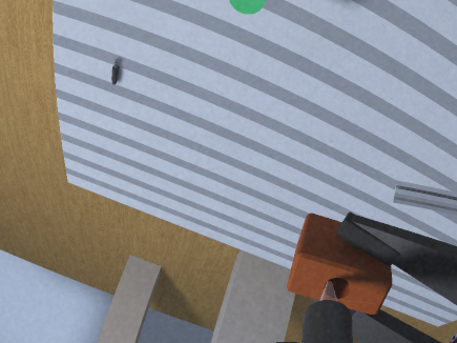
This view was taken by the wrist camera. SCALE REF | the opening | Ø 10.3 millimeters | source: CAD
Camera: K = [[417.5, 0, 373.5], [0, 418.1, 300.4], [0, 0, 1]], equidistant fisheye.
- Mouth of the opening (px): (337, 288)
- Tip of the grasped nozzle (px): (329, 282)
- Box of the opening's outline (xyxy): [324, 277, 350, 298]
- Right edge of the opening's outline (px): (350, 289)
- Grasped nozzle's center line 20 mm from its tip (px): (328, 317)
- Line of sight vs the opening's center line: 37°
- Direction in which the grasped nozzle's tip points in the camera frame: [-0.06, -0.63, 0.78]
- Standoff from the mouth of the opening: 2.8 mm
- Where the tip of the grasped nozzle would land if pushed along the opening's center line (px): (330, 278)
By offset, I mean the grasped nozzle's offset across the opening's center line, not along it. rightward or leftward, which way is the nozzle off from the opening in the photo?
leftward
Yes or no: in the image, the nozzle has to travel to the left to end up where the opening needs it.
No
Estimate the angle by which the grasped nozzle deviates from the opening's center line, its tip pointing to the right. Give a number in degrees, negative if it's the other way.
-2
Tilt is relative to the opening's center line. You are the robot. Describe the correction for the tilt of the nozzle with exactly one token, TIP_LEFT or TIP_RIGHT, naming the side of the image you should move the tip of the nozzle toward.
TIP_RIGHT
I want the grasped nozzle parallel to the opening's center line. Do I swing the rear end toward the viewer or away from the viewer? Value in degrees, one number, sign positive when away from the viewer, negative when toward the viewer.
0
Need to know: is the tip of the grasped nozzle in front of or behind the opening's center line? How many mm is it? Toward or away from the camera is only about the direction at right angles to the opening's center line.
4.4 mm in front
